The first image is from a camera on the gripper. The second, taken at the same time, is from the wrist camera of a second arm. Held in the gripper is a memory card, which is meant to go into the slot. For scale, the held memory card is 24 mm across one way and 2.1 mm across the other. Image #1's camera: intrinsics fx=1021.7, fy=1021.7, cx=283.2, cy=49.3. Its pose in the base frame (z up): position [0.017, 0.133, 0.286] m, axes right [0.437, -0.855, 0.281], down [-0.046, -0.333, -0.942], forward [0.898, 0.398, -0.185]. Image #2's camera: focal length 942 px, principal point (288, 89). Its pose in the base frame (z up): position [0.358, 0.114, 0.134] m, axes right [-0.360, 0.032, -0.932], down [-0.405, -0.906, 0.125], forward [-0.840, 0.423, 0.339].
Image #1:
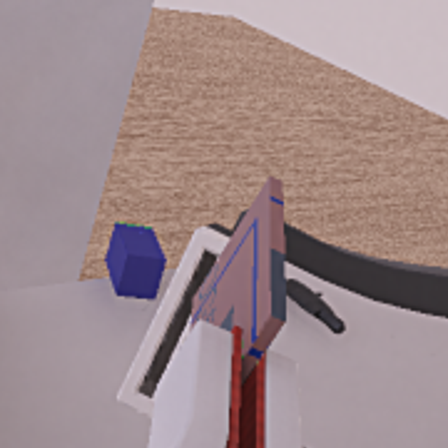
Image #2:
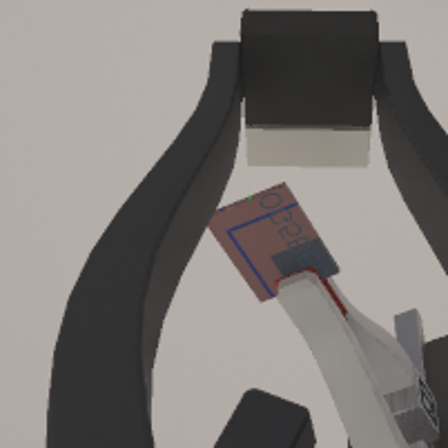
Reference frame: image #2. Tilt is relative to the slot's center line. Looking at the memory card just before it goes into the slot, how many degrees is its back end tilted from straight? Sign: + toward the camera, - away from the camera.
+17°

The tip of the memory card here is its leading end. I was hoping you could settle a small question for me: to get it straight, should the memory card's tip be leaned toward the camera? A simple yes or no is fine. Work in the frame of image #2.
Yes

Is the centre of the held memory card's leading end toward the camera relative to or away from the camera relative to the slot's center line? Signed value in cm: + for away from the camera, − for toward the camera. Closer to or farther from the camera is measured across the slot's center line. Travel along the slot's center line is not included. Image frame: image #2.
-0.23

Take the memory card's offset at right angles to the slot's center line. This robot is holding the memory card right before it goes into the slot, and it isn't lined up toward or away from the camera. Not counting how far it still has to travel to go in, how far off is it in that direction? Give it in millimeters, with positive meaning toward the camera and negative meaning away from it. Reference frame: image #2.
+2.3 mm

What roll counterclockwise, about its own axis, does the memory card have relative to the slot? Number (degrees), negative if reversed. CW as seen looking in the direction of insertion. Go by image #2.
-4

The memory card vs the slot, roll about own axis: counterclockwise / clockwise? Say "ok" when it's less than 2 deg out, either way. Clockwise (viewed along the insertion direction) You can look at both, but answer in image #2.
clockwise
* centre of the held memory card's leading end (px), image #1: (237, 240)
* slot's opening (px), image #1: (178, 323)
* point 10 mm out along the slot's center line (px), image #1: (171, 331)
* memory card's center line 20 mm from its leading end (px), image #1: (232, 326)
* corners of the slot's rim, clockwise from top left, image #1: (204, 249), (218, 255), (151, 399), (137, 392)
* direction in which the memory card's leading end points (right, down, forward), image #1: [-0.02, -0.39, 0.92]
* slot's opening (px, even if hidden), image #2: (307, 156)
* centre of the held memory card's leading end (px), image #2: (243, 200)
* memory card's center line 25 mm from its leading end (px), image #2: (288, 268)
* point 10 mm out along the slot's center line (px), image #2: (307, 182)
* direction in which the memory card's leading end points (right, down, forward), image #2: [-0.46, -0.78, -0.43]
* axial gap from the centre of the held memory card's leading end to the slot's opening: 1.40 cm
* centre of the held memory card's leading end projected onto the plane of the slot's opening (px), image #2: (240, 164)
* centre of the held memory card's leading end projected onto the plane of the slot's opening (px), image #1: (240, 237)

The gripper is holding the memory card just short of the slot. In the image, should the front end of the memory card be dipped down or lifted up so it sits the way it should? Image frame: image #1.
down
